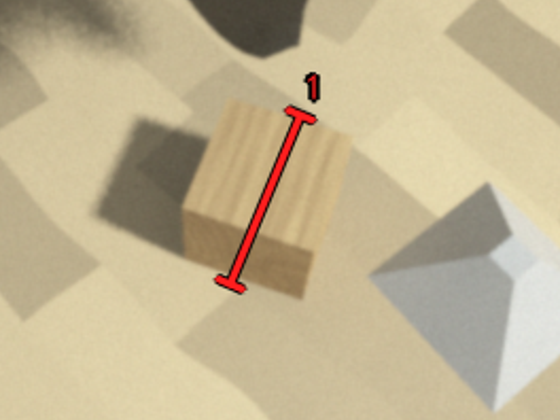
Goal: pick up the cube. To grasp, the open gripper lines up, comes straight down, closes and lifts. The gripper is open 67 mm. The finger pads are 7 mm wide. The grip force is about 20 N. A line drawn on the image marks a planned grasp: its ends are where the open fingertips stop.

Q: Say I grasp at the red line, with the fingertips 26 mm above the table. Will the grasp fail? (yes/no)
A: no
